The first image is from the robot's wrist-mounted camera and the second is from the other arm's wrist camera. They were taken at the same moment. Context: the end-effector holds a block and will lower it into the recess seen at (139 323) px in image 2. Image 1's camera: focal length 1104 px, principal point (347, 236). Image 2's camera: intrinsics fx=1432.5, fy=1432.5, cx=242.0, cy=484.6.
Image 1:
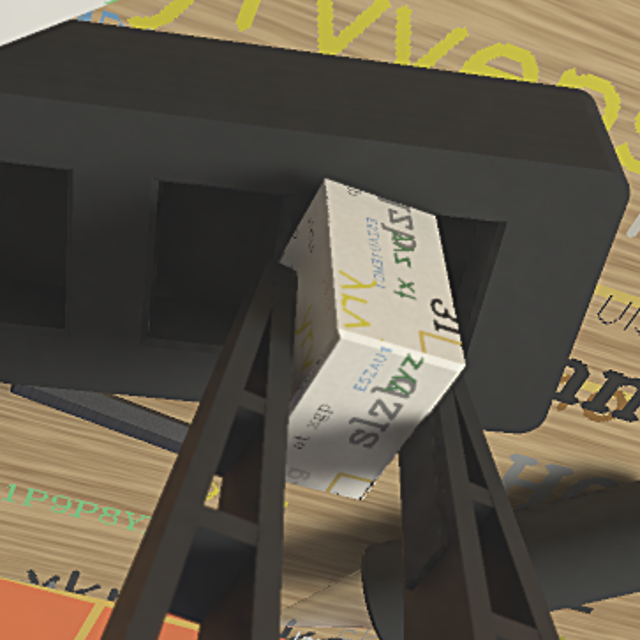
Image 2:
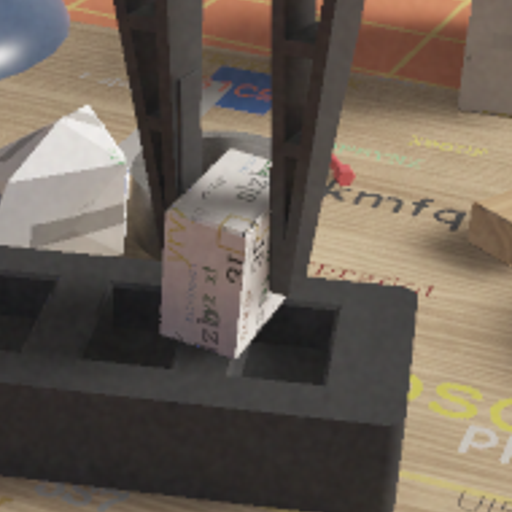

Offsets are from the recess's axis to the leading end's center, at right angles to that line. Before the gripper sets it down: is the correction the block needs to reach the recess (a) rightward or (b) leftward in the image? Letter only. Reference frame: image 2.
b

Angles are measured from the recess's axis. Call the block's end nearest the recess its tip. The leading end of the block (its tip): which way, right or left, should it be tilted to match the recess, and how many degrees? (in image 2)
Right, 3°

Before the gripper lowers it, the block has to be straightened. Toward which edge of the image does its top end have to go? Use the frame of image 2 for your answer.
Left

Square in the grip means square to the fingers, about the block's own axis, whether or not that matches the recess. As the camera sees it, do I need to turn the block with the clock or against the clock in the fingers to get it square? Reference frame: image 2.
with

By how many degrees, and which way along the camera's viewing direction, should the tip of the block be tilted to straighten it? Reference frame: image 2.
4° toward the camera

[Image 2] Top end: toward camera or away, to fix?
away

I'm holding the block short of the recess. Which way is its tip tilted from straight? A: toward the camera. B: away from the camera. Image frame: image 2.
B

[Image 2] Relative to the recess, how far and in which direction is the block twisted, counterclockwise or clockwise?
It's twisted 16° clockwise.

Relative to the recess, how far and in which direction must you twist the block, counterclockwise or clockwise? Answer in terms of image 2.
Twist it 16° counterclockwise.

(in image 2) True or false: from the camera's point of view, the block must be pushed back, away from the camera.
False
